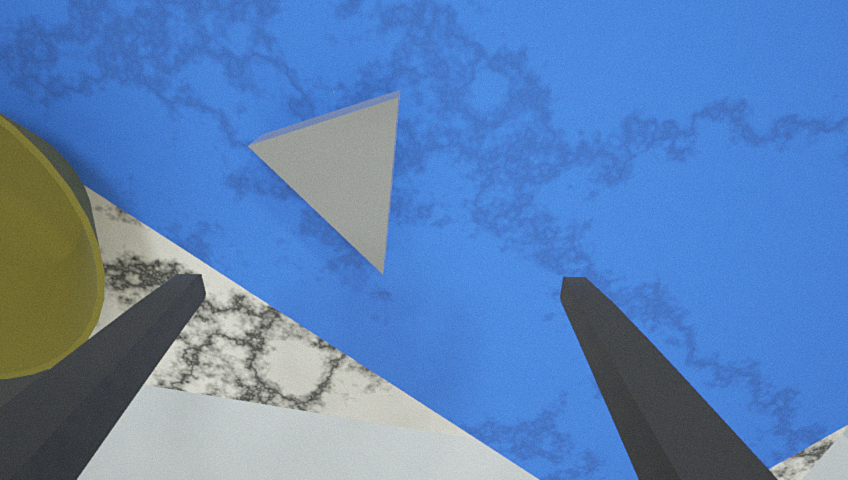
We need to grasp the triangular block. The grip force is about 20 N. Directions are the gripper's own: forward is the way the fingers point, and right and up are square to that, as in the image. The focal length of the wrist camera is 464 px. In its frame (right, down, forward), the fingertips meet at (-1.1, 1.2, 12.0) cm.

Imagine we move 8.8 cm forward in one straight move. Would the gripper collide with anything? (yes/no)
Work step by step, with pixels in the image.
Path of the gripper's tip: (383, 285) to (399, 175)
Height above the table: 13.8 cm to 5.0 cm
Nothing is in the way.
Answer: no
